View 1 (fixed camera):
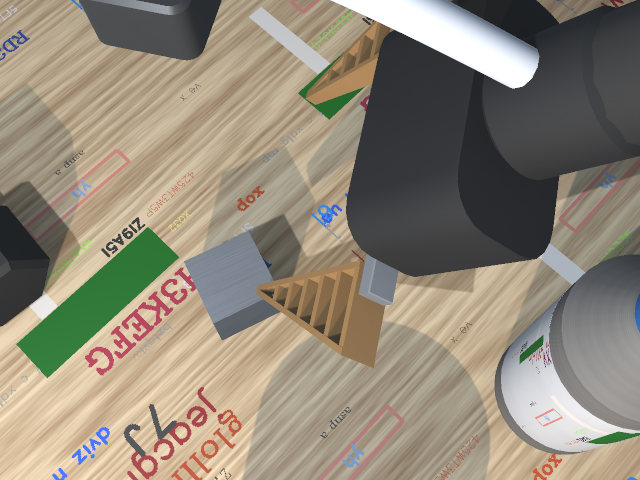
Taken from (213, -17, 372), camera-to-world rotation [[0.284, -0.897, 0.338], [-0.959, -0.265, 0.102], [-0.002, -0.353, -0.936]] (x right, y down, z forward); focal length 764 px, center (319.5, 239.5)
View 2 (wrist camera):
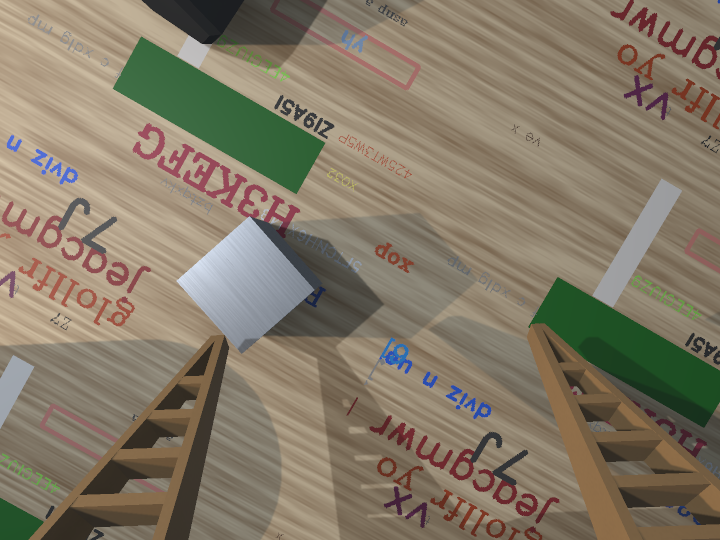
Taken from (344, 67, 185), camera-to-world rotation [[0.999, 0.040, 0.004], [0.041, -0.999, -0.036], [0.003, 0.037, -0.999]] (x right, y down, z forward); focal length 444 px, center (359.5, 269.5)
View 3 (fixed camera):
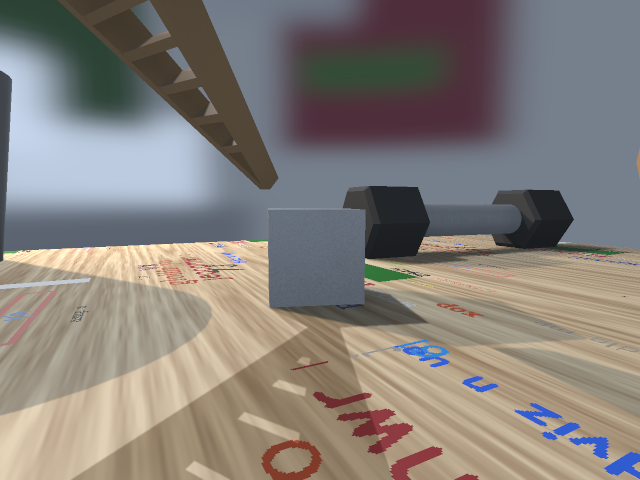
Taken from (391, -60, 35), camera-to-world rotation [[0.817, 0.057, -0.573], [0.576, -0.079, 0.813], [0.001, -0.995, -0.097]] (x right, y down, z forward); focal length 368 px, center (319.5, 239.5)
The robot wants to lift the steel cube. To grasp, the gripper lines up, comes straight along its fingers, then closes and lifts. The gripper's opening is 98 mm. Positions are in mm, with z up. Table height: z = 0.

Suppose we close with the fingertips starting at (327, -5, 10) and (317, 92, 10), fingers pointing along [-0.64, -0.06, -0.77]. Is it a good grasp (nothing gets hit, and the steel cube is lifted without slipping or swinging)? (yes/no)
no

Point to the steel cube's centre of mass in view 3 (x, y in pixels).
(311, 252)
